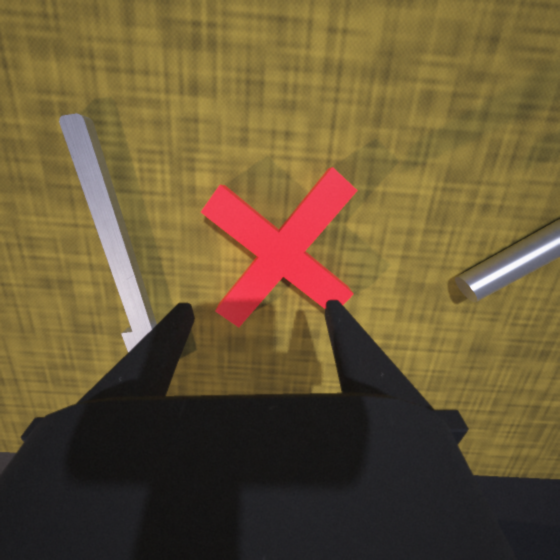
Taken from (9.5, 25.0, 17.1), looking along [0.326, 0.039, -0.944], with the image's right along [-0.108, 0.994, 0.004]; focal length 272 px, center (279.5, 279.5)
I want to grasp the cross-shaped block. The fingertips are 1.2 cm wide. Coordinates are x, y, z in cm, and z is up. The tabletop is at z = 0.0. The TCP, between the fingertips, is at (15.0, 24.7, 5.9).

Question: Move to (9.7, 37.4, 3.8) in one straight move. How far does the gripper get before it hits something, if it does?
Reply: All the way
